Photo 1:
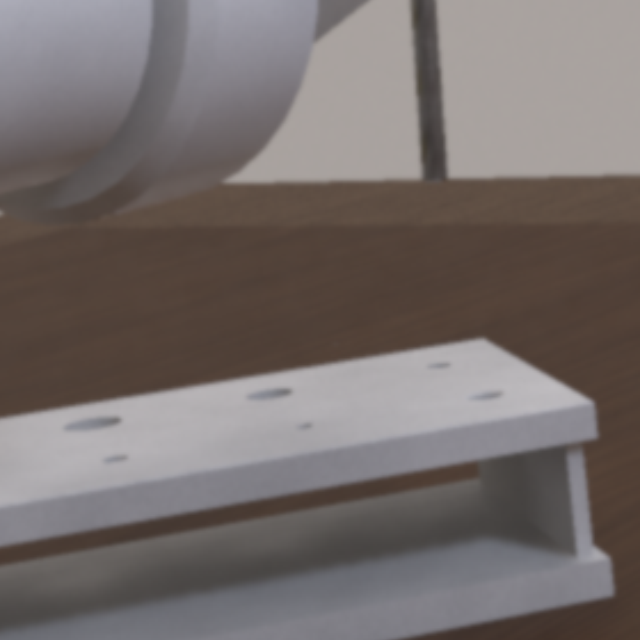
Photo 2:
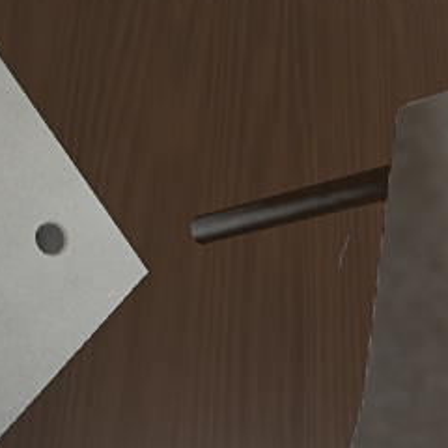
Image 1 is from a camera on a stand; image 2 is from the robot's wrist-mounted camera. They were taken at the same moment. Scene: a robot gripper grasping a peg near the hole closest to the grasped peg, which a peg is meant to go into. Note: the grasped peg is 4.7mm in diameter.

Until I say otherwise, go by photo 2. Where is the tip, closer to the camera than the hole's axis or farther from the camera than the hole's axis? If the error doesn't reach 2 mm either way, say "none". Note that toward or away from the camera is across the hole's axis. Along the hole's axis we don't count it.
closer

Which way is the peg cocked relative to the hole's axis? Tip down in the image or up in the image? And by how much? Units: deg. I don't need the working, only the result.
up, 1 degree

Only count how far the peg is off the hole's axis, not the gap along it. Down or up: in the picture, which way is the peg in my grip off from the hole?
down

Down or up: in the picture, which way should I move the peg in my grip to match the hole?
up

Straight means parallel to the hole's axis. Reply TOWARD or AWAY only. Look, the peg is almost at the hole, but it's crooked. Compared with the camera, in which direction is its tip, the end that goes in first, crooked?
TOWARD

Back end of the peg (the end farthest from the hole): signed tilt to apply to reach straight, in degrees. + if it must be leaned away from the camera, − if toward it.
-2°
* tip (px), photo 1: (435, 180)
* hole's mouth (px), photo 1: (483, 395)
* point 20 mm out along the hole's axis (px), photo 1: (472, 286)
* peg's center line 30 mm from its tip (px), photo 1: (423, 14)
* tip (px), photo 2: (199, 230)
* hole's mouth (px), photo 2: (51, 238)
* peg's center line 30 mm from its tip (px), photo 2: (360, 189)
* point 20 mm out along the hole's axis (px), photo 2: (119, 215)
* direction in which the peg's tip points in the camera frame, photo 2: [-0.83, 0.23, 0.51]
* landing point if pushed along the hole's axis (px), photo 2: (45, 275)
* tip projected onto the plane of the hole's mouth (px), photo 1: (459, 405)

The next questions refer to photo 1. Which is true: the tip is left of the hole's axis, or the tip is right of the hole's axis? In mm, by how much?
left, 4.6 mm
